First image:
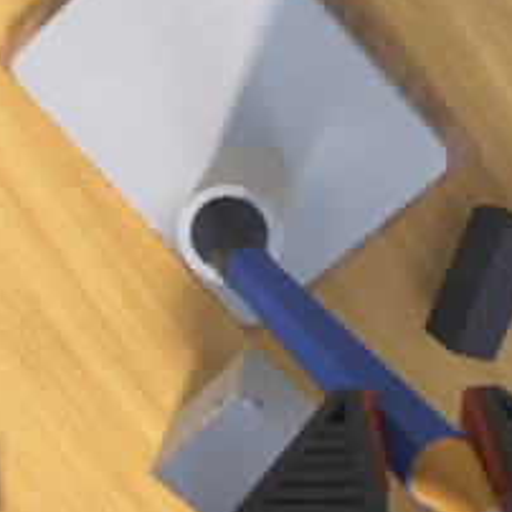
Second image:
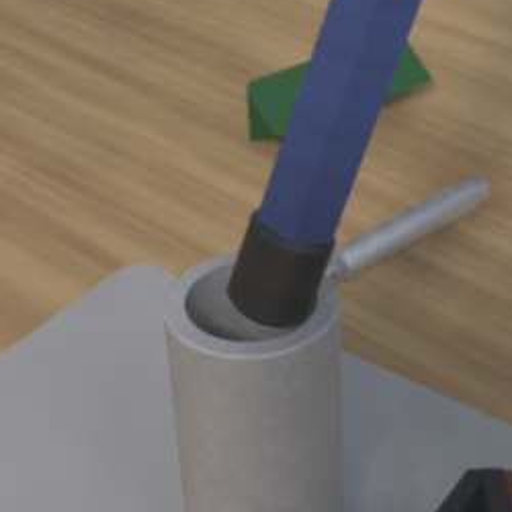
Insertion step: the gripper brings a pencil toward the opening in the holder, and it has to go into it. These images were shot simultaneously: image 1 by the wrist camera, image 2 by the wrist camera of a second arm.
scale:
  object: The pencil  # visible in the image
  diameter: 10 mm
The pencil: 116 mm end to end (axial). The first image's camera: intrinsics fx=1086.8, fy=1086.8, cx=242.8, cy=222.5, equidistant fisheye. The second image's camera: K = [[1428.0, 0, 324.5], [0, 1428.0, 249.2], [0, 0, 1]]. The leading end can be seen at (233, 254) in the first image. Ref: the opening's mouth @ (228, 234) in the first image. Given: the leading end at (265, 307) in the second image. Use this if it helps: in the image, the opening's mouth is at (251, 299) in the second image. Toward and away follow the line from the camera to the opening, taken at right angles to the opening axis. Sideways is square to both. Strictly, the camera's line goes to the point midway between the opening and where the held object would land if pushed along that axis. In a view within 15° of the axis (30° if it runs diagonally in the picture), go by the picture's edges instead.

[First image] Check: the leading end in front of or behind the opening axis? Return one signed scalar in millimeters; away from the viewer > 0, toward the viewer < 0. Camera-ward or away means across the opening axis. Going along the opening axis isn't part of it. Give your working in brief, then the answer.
The first image: leading end at (233, 254), opening at (228, 234)
The second image: leading end at (265, 307), opening at (251, 299)
Let g be the gap along the axis, d the offset away from the first image's camera, and s the offset to the right in the first image
s ≈ 2.4 mm
In the first image it looks 3.3 mm out along the axis: 0.3 g + 0.95 d - 0.02 s = 3.3
In the second image it looks -0.9 mm out along the axis: 0.79 g - 0.59 d - 0.14 s = -0.9
Solving: g = 1.6 mm, d = 3.0 mm
So: 3.0

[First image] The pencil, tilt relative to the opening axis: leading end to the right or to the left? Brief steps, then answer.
Leading end at (233, 254)
50 mm back along its center line: (311, 335)
If it were straight, that would be at (197, 351)
The difference has a component of 99.8 px to the right
At about 6.51 px/mm, that's 99.8 / 6.51 = 15.3 mm
Its rear end leans asin(15.3 / 50) = 18° that way, so its leading end points to the left
So: left

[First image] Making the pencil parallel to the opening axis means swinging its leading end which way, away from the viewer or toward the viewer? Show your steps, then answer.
Leading end at (233, 254)
50 mm back along its center line: (311, 335)
If it were straight, that would be at (197, 351)
The difference has a component of 48.7 px toward the viewer
At about 6.02 px/mm, that's 48.7 / 6.02 = 8.1 mm
Its rear end leans asin(8.1 / 50) = 9° that way, so its leading end points away from the viewer
So: toward
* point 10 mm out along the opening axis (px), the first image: (222, 248)
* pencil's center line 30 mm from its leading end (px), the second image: (348, 74)
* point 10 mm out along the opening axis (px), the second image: (246, 229)
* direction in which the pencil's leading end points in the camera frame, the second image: [-0.31, 0.83, 0.46]
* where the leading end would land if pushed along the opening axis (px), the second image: (266, 317)
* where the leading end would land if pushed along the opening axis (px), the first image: (234, 252)

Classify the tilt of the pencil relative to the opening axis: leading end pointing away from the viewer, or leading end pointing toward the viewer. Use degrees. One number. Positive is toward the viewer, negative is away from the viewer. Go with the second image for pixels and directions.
5

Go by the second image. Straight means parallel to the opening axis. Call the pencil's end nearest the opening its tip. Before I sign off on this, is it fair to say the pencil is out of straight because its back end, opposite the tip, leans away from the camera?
Yes
